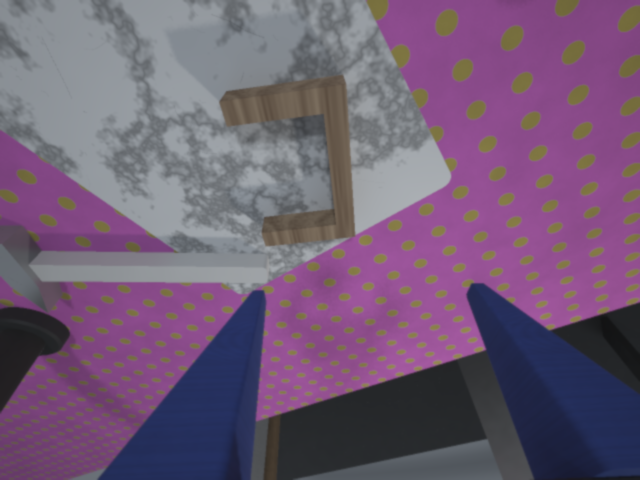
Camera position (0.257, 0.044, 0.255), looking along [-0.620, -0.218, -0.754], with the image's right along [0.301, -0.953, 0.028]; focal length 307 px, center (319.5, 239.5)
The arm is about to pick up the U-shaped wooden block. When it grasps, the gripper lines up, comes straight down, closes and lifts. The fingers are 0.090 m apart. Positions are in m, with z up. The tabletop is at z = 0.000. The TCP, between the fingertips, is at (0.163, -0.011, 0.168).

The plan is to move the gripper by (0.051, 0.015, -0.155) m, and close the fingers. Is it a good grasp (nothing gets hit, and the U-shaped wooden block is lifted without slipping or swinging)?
No.
